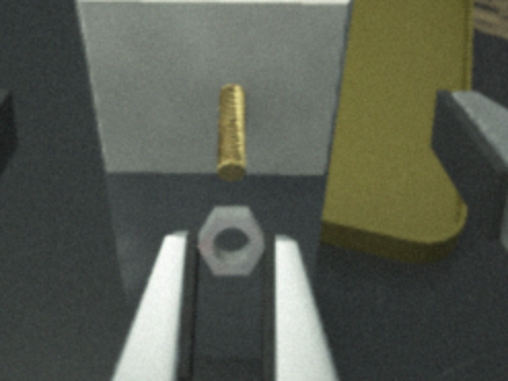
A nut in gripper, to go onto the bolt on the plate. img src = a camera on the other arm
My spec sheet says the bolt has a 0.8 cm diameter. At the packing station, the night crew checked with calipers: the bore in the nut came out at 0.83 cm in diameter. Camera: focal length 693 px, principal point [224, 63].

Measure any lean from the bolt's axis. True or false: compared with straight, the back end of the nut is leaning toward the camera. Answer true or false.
true
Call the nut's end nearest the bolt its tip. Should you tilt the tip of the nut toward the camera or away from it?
toward
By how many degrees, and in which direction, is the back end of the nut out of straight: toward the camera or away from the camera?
33°, toward the camera
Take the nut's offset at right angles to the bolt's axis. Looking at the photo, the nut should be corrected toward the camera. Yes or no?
No
